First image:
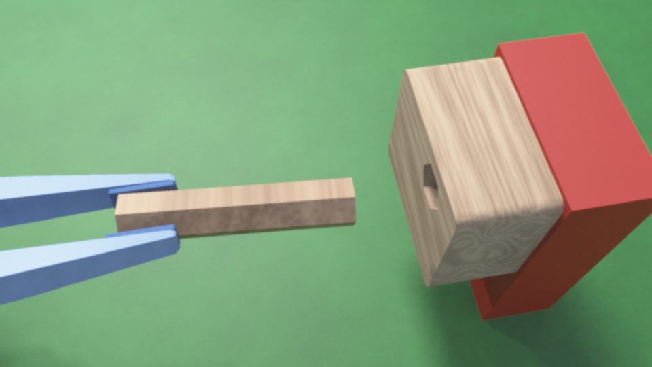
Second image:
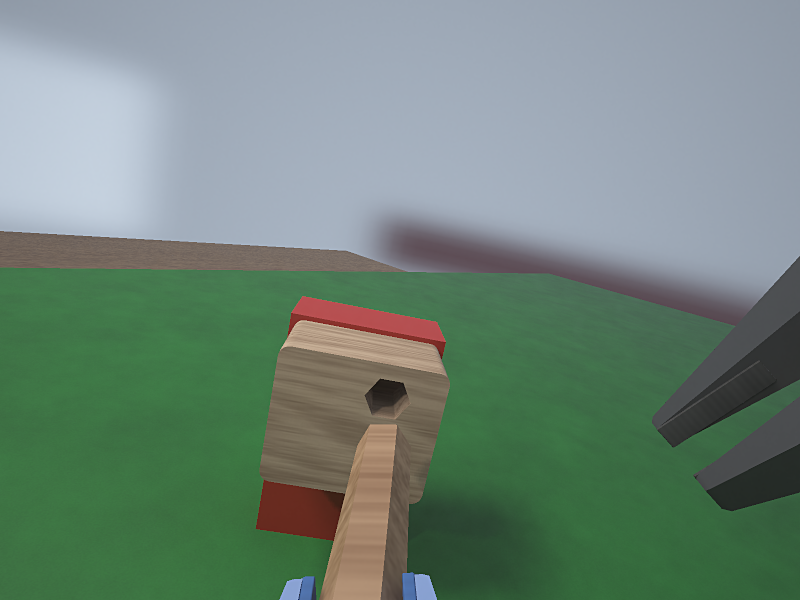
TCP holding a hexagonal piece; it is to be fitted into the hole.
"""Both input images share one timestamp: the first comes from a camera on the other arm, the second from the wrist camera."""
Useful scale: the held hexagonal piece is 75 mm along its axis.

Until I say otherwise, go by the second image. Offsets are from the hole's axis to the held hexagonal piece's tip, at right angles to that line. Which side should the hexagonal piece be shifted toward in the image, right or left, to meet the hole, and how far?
Right, 1.9 mm
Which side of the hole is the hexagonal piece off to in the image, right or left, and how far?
Left, 1.9 mm
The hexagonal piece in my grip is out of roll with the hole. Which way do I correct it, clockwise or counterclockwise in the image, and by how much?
Clockwise, by 13°.
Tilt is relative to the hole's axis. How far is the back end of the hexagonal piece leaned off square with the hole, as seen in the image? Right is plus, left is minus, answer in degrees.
-5°
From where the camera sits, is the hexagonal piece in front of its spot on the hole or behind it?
behind
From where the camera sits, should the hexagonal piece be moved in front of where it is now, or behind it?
in front
